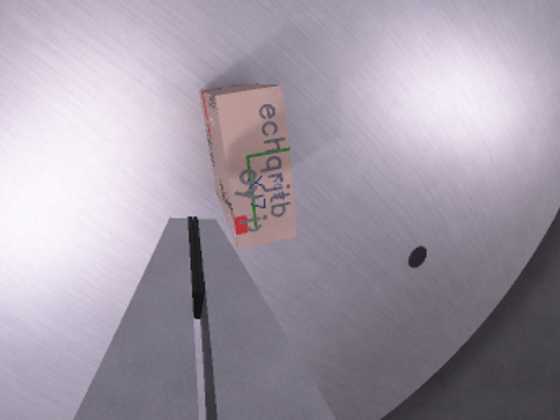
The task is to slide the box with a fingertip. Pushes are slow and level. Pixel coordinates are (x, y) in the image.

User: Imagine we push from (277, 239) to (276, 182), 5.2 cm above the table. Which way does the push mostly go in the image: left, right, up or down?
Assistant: up

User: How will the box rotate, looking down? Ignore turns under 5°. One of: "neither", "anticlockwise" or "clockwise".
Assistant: anticlockwise
